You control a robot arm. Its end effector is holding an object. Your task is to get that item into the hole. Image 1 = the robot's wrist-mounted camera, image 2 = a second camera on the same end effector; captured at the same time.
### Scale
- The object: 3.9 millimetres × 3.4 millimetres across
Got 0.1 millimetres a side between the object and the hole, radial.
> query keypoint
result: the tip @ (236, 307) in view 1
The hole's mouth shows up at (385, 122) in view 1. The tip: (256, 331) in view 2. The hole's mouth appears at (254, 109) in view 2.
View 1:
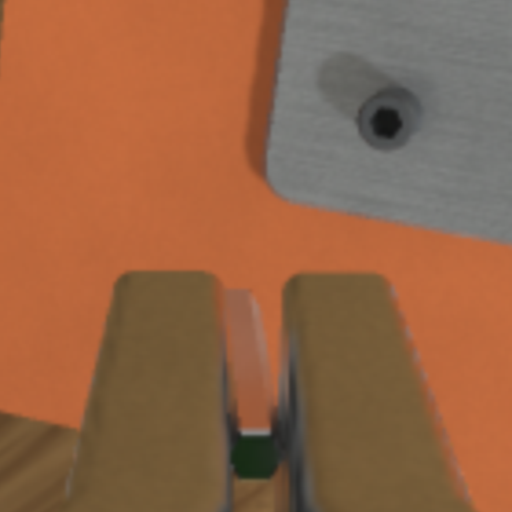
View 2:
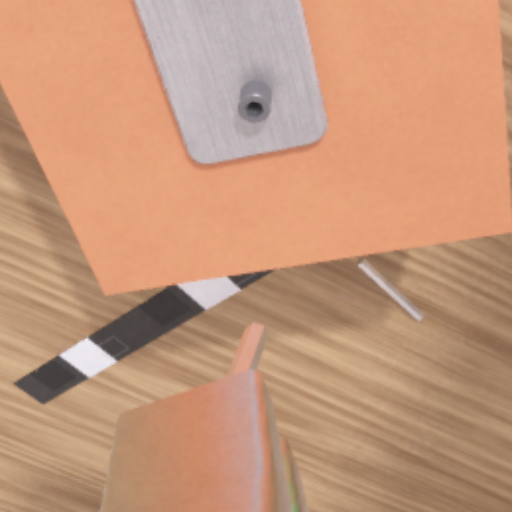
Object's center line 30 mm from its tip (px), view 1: (249, 413)
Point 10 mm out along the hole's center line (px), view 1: (370, 137)
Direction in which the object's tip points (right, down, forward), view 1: [0.02, -0.19, 0.98]
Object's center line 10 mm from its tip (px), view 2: (244, 364)
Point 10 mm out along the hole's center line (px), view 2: (251, 135)
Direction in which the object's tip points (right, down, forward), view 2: [0.28, -0.53, 0.80]
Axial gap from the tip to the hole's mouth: 67.8 mm
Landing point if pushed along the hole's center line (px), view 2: (275, 105)
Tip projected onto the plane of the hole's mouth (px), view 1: (379, 159)

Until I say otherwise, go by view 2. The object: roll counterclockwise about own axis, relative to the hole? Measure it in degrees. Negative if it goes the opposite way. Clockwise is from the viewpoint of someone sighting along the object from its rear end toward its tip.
7

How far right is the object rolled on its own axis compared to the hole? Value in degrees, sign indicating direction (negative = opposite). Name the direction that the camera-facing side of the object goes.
-7

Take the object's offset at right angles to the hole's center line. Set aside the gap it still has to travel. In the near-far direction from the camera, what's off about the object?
It's too near the camera.

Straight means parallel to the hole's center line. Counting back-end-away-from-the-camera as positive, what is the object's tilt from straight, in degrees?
-14 degrees
